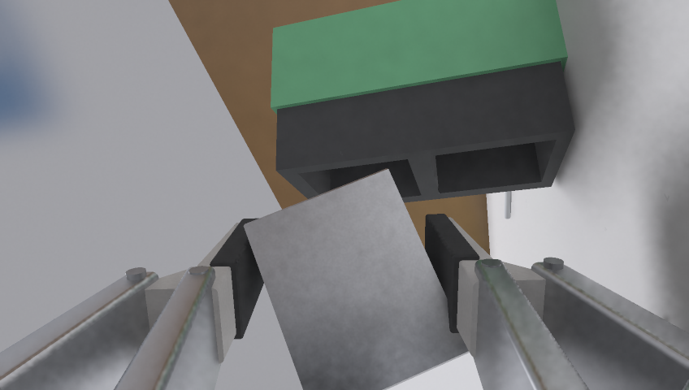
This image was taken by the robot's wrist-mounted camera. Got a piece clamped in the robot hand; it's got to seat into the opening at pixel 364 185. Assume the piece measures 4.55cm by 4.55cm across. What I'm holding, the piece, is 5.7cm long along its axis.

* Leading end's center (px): (319, 211)
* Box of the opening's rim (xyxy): [297, 159, 421, 205]
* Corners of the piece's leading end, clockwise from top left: (244, 224), (386, 168), (374, 202), (267, 245)
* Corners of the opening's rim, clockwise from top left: (297, 173), (407, 159), (421, 195), (330, 205)
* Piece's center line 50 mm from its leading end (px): (377, 354)
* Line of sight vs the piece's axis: 78 degrees
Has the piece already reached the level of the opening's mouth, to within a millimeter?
No
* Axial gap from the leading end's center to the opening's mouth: 32.7 mm
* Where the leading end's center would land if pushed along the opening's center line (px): (318, 125)
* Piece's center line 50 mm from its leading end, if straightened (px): (320, 368)
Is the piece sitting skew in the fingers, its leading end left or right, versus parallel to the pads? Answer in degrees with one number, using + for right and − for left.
-21
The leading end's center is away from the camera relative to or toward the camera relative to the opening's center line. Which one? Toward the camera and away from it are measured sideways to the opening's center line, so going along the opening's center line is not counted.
Toward
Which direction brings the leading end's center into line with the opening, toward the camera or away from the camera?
Away
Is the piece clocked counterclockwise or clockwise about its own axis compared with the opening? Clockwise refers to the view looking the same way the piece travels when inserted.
Clockwise
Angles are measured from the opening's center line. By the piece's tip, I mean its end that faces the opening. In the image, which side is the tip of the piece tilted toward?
Left
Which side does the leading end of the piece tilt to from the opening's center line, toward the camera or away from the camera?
Toward
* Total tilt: 22 degrees
